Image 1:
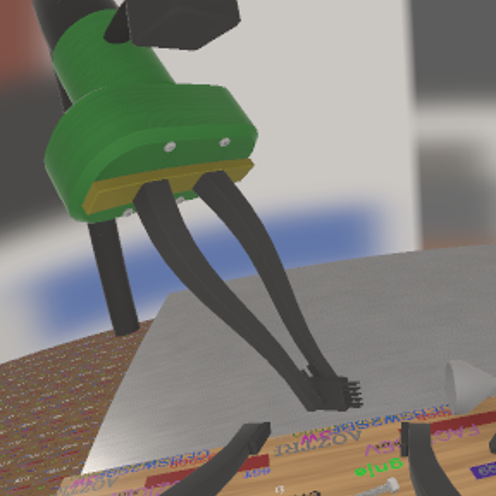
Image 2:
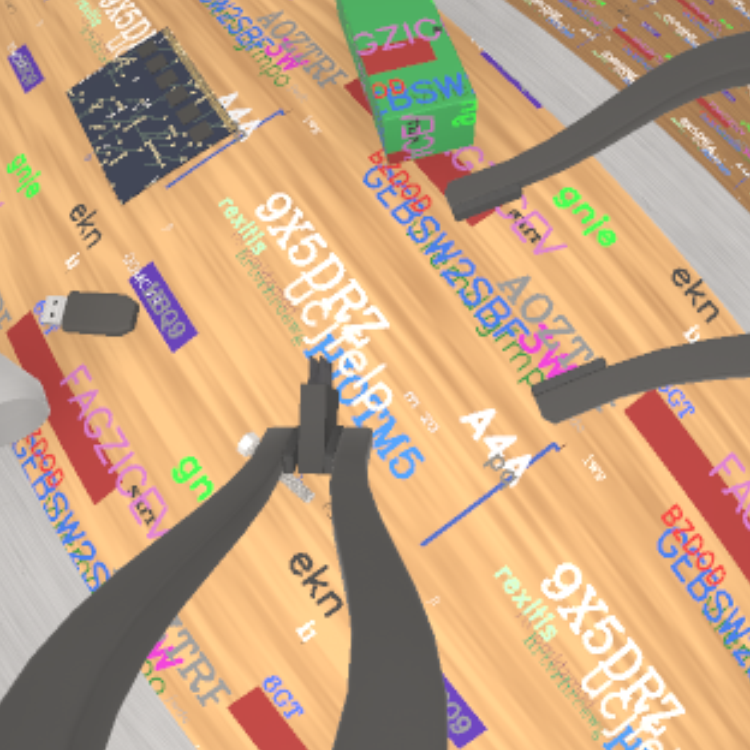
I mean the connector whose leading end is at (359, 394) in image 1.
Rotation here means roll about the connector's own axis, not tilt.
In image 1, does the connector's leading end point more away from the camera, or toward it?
Toward
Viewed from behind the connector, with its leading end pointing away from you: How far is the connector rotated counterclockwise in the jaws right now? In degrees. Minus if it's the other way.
+4
